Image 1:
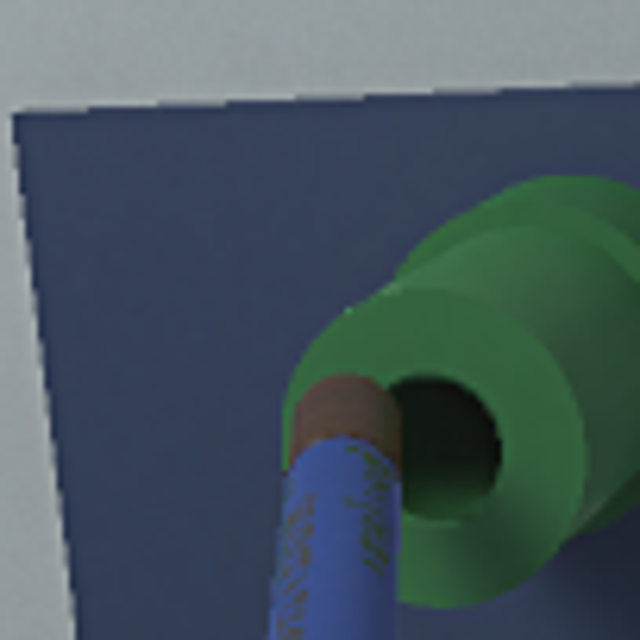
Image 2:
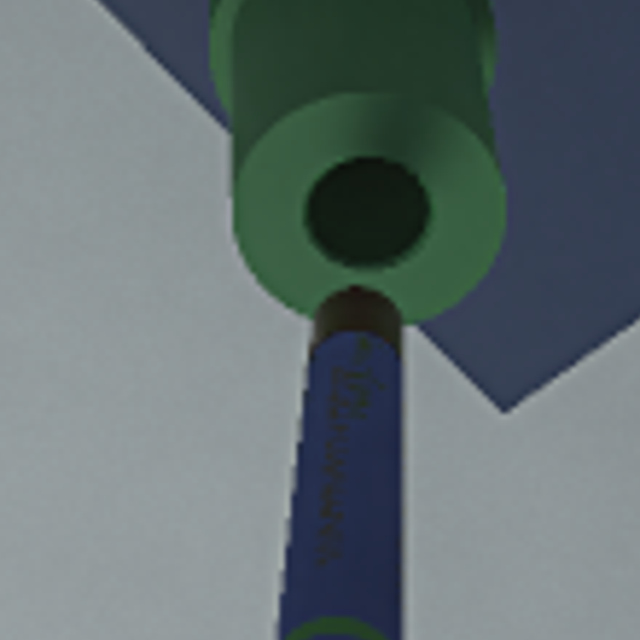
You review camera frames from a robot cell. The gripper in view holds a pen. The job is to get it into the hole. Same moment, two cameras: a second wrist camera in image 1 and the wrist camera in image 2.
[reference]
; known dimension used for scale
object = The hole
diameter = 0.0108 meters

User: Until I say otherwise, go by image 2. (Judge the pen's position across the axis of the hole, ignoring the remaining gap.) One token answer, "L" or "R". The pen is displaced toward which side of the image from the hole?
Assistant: L

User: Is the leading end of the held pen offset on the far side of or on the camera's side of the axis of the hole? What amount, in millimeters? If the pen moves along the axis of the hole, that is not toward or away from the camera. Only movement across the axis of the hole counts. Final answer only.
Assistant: Far side, 5 mm

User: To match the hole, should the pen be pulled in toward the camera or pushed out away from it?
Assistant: Pulled in

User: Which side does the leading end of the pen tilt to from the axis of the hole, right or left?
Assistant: Right

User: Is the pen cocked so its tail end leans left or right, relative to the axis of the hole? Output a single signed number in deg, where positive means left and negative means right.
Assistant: 2

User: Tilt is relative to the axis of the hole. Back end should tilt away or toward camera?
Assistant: away
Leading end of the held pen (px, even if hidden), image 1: x=348, y=422
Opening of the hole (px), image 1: x=431, y=451
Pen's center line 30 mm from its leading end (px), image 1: x=337, y=580
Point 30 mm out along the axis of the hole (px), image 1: x=306, y=548
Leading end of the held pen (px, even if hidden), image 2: x=358, y=329
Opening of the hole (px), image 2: x=368, y=213
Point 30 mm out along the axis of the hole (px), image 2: x=388, y=416
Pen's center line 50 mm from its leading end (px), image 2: x=346, y=539
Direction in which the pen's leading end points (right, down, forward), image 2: [0.12, -0.04, 0.99]
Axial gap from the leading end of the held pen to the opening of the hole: 10 mm
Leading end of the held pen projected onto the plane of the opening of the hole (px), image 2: x=352, y=263
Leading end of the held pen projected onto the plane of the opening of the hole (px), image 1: x=389, y=394
